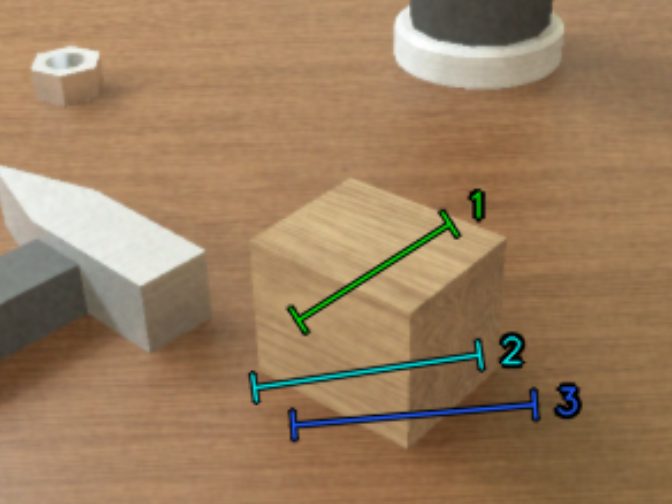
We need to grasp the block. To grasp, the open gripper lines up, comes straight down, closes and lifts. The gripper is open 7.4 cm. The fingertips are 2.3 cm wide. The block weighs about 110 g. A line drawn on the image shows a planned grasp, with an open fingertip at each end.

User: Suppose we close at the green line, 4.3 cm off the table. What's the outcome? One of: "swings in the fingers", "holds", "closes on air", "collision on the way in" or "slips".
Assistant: holds
